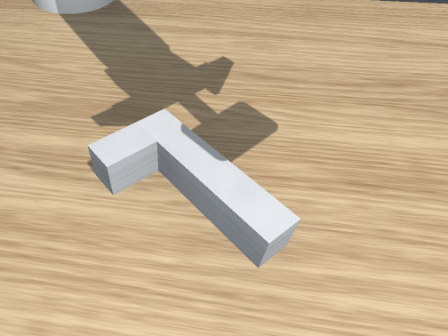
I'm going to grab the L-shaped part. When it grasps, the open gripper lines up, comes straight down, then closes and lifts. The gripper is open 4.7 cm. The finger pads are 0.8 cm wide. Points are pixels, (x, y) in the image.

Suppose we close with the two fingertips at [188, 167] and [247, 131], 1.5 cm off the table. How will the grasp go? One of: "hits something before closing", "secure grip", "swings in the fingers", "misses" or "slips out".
hits something before closing
